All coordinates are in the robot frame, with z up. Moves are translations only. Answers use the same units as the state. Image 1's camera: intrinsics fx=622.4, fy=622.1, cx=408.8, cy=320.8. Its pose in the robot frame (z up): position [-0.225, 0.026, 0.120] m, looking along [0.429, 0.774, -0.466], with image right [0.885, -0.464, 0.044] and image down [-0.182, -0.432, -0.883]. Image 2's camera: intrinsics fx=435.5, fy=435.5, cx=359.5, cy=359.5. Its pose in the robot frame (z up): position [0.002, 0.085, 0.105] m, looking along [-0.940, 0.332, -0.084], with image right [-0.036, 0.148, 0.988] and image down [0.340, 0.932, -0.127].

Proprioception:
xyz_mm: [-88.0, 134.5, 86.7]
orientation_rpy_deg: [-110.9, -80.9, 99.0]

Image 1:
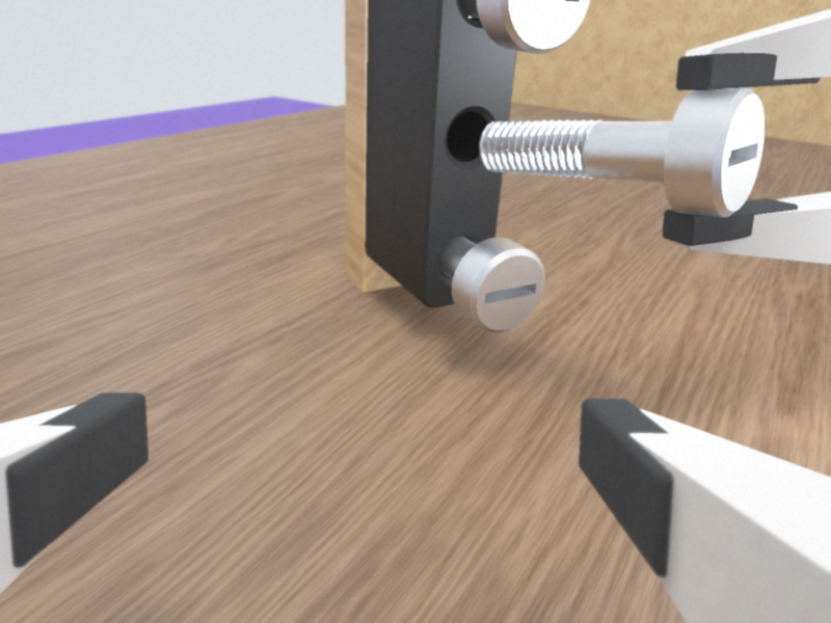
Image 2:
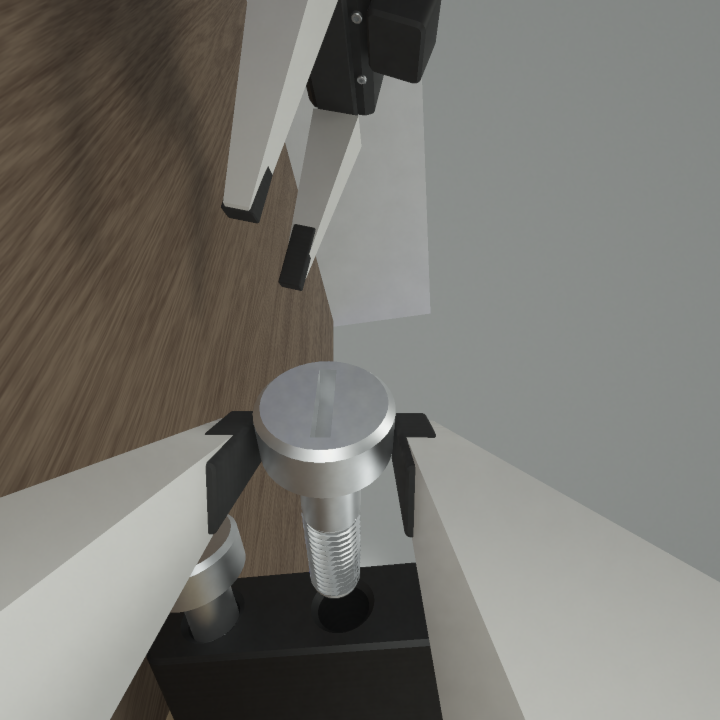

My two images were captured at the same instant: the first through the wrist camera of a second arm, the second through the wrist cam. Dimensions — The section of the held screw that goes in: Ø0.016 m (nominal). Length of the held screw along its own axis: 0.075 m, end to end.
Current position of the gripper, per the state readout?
[-88.0, 134.5, 86.7]

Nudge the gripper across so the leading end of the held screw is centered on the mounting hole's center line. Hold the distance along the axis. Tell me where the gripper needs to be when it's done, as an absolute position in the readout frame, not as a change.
[-88.3, 134.5, 86.9]
